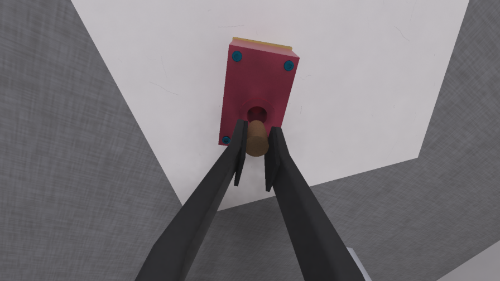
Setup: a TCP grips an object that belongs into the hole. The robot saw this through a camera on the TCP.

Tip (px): (256, 127)
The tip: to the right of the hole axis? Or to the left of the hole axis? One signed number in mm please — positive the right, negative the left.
-1
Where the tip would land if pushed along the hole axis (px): (256, 121)
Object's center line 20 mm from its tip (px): (256, 144)
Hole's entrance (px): (257, 116)
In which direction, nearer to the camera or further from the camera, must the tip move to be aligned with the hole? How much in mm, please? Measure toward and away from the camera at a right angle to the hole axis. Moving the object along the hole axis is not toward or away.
Nearer, 4 mm
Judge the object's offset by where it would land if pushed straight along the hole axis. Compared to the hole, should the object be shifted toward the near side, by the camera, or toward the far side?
Toward the near side, 4 mm.
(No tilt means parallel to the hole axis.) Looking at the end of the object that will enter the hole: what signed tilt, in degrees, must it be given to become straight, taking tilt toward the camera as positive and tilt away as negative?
-4°
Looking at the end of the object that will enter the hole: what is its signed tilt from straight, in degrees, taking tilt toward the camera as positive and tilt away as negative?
4°
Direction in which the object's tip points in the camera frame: [0.02, -0.56, 0.83]
